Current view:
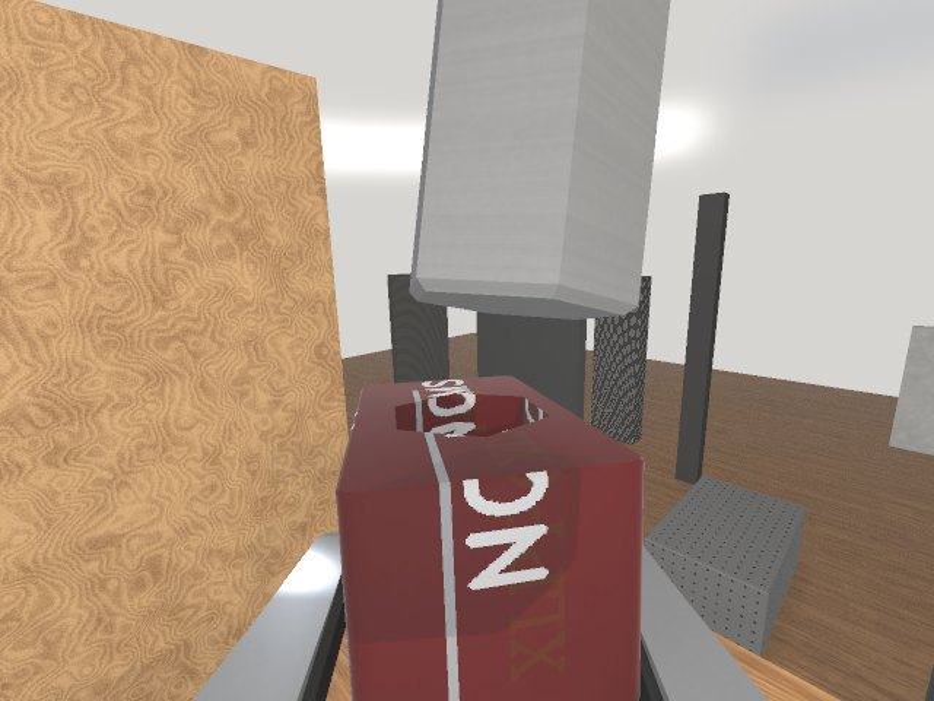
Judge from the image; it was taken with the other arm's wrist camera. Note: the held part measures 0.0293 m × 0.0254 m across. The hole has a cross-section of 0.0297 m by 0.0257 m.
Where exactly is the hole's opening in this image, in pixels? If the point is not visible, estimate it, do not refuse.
(467, 411)
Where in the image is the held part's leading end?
(512, 307)
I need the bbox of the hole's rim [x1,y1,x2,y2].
[394, 393, 546, 436]
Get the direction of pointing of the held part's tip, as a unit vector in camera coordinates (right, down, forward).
[-0.10, 0.99, 0.01]
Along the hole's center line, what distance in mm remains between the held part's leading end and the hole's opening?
19.1 mm
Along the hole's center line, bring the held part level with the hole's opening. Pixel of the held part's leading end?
(515, 453)
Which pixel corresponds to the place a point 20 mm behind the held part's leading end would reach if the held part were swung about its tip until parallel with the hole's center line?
(508, 140)
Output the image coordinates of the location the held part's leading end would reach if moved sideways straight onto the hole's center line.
(463, 305)
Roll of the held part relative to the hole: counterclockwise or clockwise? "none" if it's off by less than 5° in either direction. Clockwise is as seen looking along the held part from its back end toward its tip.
none
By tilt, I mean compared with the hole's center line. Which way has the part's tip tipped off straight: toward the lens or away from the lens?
Toward the lens, by 6.9°.
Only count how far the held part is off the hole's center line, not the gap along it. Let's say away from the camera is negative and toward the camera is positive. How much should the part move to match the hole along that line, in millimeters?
-21.3 mm
